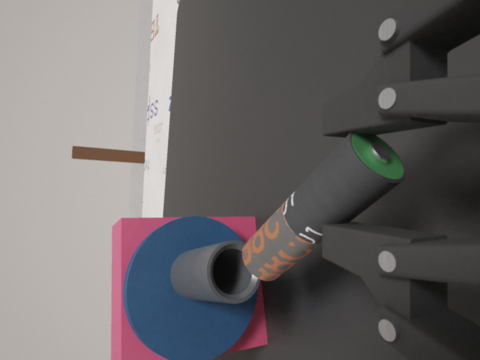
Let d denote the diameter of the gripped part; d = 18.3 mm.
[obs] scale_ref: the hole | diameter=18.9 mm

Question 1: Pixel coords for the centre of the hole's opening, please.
(235, 271)
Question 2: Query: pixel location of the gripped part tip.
(262, 259)
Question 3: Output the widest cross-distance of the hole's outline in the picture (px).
47 px
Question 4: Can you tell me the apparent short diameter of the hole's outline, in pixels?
40 px
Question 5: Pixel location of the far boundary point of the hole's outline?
(254, 269)
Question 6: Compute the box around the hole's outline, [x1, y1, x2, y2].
[214, 248, 254, 294]
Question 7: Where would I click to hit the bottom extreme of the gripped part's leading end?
(269, 281)
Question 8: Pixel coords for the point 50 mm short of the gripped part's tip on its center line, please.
(342, 186)
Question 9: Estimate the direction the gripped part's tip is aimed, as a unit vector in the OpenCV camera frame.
[-0.42, 0.59, 0.69]
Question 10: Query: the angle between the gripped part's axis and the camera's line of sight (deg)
39°
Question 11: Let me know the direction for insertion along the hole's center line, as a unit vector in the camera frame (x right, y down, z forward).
[-0.48, 0.26, 0.84]
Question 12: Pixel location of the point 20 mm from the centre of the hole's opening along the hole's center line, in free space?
(260, 269)
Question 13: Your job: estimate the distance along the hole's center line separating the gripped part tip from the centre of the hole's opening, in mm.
12.3 mm
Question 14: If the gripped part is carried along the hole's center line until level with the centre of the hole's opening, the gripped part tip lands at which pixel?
(247, 260)
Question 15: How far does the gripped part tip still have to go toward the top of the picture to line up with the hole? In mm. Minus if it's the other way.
-3.7
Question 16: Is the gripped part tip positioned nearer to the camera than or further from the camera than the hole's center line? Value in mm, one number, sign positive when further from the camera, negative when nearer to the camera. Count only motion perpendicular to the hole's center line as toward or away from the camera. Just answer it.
6.3
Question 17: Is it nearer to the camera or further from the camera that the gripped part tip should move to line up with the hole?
nearer
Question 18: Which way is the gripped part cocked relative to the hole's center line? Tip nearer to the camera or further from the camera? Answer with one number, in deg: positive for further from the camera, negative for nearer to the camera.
-1
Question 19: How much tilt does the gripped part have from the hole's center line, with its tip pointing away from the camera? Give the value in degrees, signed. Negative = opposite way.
-1
